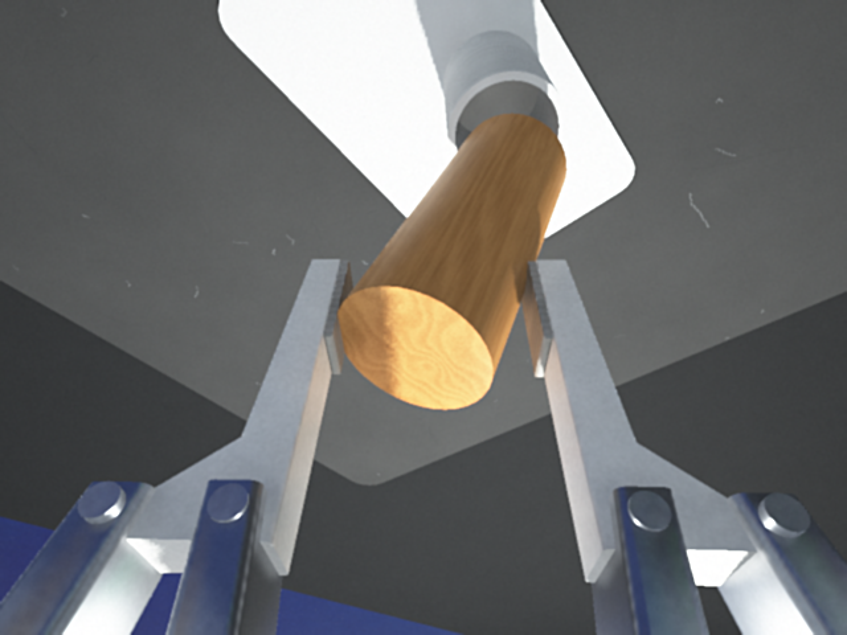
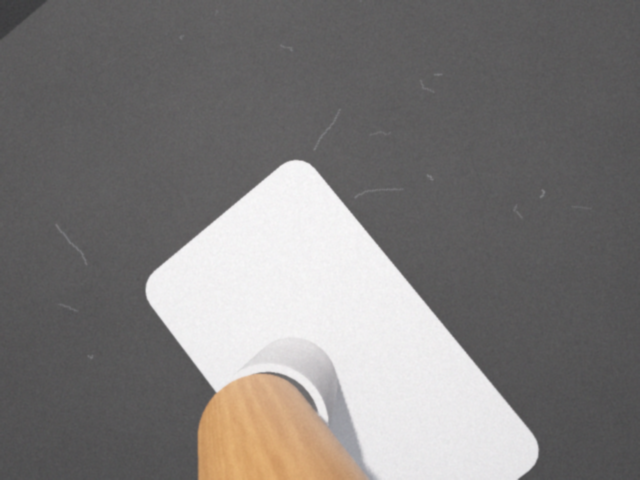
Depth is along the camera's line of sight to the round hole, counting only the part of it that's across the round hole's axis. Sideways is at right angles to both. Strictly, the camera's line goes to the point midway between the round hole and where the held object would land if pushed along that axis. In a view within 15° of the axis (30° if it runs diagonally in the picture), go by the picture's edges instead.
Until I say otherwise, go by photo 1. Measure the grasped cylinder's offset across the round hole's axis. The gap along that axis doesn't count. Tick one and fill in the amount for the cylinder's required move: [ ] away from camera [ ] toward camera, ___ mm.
Toward camera, 3 mm

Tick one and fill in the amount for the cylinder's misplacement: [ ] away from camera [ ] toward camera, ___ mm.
Away from camera, 3 mm

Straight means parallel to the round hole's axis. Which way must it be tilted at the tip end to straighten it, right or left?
left

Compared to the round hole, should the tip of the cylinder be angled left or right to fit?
Left.

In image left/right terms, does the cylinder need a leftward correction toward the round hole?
No

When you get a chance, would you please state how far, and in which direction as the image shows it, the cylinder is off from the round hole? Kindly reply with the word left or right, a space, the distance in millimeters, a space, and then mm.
left 1 mm

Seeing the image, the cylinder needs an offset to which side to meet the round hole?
The right
